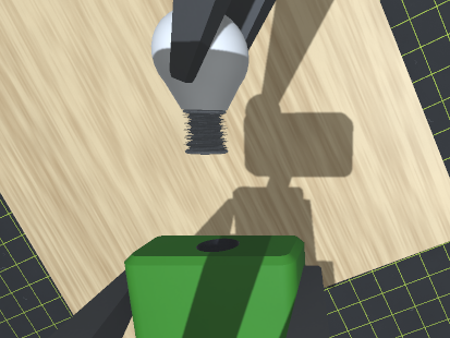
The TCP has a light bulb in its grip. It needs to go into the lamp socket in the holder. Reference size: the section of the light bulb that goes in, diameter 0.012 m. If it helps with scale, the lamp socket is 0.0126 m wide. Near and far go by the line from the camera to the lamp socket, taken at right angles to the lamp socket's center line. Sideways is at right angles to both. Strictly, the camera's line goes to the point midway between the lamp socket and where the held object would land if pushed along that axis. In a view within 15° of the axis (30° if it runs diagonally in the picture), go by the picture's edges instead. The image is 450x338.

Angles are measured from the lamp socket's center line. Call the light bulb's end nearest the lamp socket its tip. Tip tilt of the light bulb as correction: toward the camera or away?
As correction, the tip should be tilted 3° away from the camera.
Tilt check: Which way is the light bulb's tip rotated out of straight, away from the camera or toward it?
The tip is rotated 3° toward the camera.
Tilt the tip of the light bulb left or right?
Right
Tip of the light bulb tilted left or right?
Left
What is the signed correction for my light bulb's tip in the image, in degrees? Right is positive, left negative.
2°
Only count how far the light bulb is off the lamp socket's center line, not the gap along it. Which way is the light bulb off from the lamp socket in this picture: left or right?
left
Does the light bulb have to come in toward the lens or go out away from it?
out
